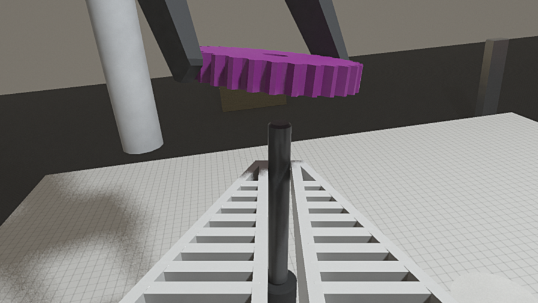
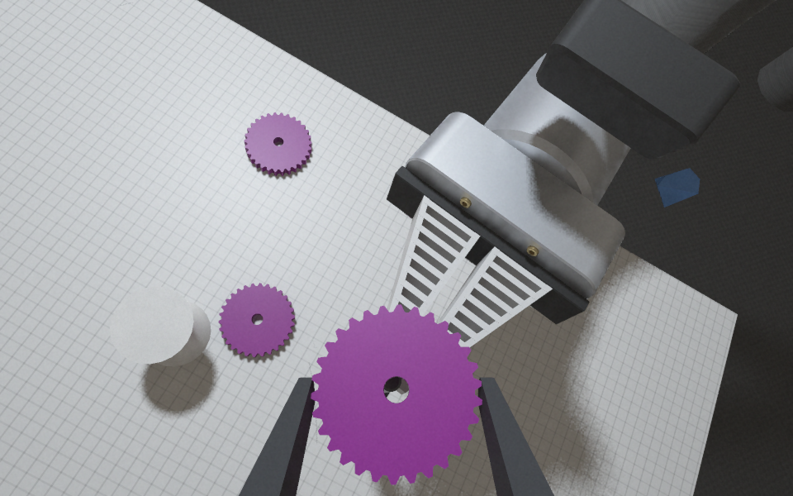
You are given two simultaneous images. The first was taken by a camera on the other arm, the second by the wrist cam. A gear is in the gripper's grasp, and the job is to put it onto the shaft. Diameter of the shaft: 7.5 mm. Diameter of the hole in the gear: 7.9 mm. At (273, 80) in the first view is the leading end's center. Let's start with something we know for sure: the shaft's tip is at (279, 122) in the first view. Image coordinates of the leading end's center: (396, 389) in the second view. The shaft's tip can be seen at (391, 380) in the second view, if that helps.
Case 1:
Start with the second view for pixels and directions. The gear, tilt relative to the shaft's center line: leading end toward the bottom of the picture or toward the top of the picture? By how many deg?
1° up
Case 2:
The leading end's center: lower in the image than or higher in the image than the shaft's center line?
lower
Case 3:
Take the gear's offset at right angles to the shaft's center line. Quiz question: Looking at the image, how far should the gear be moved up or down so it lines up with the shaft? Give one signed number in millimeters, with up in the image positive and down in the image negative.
+3 mm
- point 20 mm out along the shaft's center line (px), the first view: (280, 57)
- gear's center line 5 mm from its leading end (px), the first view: (274, 64)
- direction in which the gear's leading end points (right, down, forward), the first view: [-0.09, 0.95, 0.31]
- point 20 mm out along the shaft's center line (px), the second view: (398, 377)
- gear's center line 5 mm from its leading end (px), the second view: (396, 389)
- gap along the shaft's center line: 13 mm
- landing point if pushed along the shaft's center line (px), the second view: (391, 390)
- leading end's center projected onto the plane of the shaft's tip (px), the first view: (272, 119)
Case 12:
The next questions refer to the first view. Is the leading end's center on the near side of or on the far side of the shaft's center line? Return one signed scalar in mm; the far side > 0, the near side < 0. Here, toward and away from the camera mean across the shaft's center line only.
3
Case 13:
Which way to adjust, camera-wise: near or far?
Near.
